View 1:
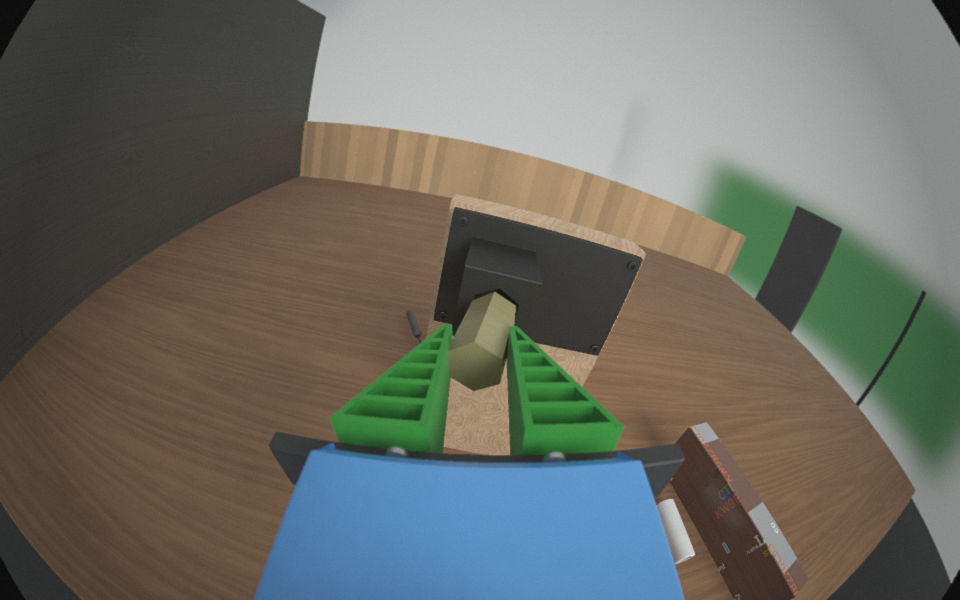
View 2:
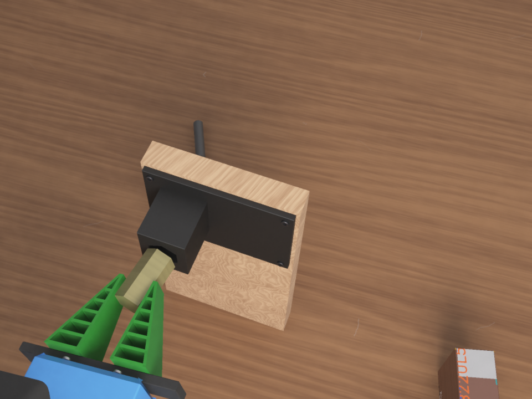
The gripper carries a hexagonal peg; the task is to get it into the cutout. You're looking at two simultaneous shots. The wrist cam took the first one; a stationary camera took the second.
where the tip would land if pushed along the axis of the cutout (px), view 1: (493, 311)
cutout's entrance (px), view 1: (493, 311)
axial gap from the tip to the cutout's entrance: 2.6 mm
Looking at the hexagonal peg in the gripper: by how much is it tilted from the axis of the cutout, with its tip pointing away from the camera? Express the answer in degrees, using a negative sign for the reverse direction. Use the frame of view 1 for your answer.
1
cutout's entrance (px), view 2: (163, 254)
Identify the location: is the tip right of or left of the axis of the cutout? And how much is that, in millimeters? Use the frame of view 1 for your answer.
0.0 mm
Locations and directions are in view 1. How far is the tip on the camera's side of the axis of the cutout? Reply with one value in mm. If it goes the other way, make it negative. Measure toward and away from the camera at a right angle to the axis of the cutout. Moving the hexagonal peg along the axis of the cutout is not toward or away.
0.0
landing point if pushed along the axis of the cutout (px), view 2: (163, 254)
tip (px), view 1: (493, 314)
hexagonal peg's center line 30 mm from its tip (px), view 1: (478, 354)
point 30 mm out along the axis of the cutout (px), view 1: (490, 352)
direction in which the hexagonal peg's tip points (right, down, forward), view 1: [0.20, -0.47, 0.86]
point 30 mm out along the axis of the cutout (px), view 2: (143, 293)
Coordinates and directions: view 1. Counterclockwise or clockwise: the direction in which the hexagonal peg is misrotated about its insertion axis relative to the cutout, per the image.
counterclockwise
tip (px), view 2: (161, 257)
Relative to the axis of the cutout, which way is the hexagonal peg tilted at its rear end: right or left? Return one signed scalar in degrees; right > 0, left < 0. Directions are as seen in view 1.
-8
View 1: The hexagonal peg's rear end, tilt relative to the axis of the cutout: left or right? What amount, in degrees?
left, 8°
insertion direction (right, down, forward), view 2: [0.34, -0.79, 0.51]
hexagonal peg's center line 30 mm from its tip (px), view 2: (135, 294)
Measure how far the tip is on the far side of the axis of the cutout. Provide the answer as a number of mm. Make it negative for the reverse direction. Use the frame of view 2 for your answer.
0.0
